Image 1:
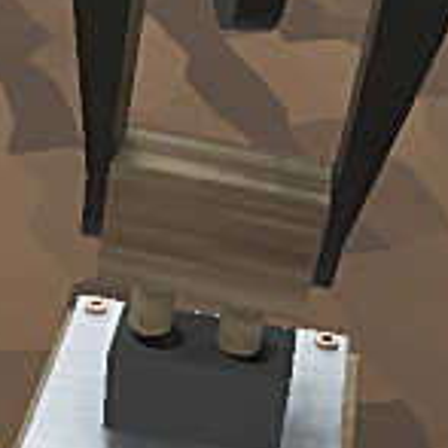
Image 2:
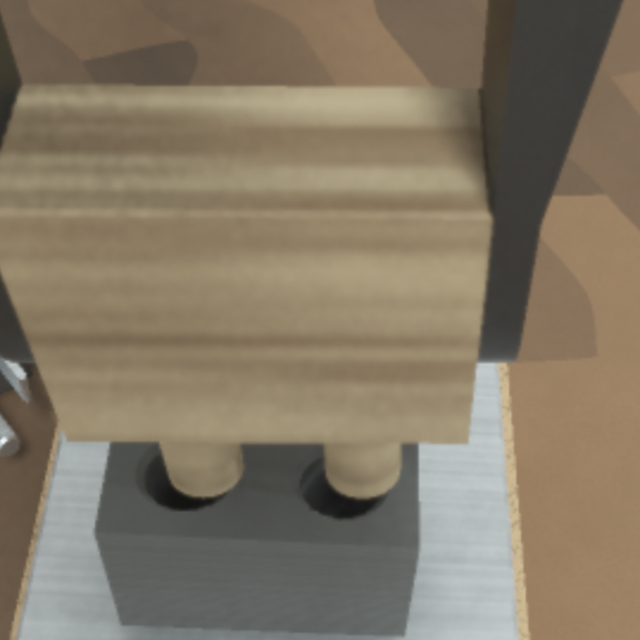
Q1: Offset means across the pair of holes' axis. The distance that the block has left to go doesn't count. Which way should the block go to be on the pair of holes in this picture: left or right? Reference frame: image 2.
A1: left

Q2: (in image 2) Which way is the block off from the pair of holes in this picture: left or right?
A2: right

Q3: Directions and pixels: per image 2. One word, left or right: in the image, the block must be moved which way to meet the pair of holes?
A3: left

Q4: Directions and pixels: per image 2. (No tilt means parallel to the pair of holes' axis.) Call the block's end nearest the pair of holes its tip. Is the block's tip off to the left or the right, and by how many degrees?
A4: The right, 4°
